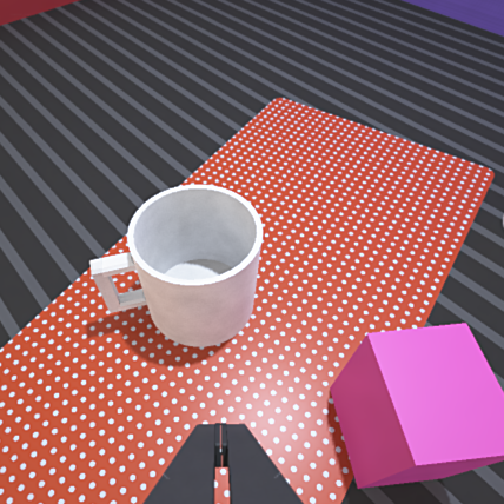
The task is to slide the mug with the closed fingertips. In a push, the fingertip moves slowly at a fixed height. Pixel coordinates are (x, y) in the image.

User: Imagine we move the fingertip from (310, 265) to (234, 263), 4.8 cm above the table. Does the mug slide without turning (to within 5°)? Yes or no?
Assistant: Yes
